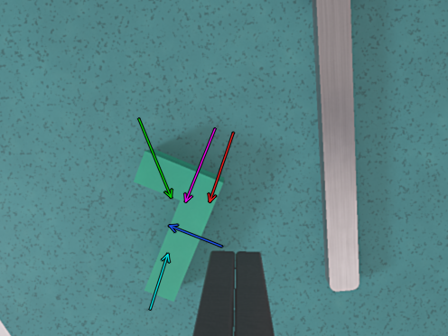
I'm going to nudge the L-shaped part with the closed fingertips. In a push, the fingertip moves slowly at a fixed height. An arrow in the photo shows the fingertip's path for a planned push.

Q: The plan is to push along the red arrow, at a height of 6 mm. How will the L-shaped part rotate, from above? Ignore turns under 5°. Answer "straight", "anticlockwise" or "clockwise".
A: clockwise

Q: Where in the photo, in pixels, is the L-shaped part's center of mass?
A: (180, 217)

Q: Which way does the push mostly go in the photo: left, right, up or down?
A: down

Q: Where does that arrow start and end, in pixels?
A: From (233, 132) to (209, 201)
